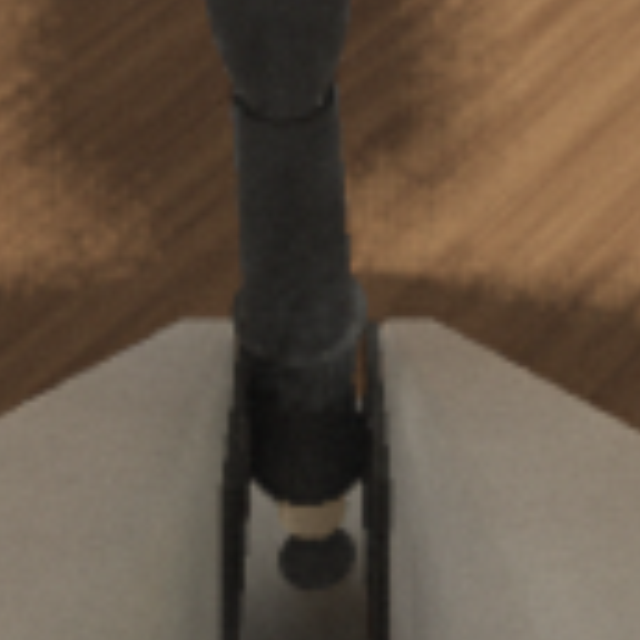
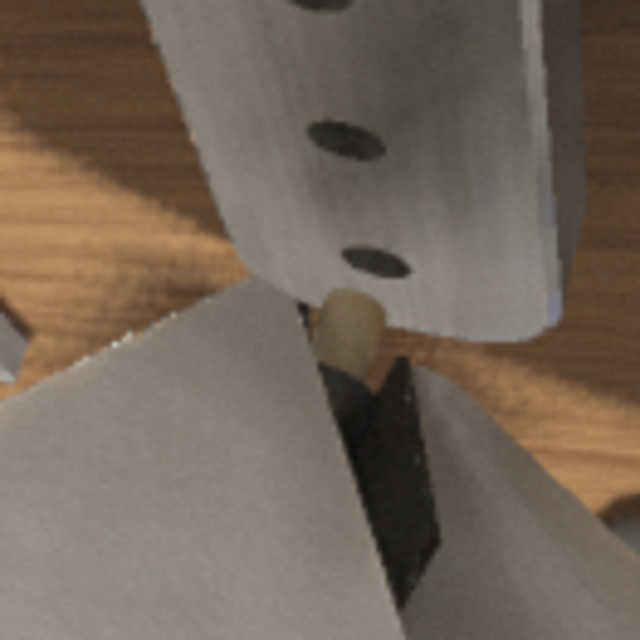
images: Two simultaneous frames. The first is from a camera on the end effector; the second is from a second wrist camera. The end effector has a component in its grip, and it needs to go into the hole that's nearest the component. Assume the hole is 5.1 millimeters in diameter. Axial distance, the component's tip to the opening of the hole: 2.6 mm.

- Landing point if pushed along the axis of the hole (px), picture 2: (367, 269)
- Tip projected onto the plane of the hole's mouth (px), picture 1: (317, 533)
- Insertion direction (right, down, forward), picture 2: [0.27, -0.84, 0.47]
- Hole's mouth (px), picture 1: (317, 556)
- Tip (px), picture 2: (358, 304)
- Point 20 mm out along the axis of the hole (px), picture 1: (273, 363)
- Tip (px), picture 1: (312, 509)
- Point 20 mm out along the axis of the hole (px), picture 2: (298, 544)
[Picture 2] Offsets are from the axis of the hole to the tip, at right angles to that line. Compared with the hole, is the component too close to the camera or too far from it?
Too far
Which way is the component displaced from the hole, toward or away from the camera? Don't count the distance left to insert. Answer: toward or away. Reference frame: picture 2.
away
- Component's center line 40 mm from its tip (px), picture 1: (284, 95)
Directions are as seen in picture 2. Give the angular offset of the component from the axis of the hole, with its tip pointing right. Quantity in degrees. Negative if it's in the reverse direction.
4.7
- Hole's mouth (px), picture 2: (375, 262)
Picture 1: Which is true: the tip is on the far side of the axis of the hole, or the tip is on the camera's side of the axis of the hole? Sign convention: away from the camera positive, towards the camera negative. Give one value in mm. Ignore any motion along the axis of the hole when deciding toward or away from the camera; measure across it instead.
1.7
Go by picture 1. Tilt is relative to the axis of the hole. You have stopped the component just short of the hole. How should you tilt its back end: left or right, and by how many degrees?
Left, 4.8°
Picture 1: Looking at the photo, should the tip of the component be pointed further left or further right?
It should be pointed further right.
